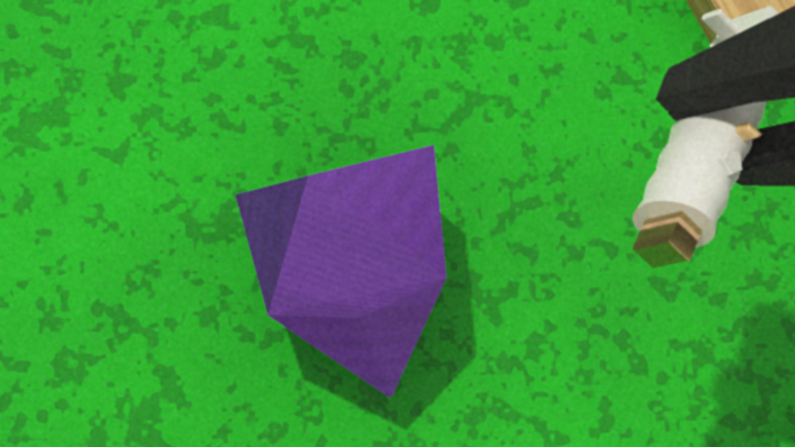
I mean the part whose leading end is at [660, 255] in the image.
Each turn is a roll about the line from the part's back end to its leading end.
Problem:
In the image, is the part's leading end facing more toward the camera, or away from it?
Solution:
toward
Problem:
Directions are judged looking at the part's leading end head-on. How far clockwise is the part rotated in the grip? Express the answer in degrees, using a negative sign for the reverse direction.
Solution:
-4.8
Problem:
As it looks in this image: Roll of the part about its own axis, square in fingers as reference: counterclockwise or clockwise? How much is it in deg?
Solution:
4.8 deg counterclockwise
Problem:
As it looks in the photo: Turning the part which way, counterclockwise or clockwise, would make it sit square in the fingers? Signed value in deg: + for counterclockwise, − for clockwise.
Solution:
-4.8
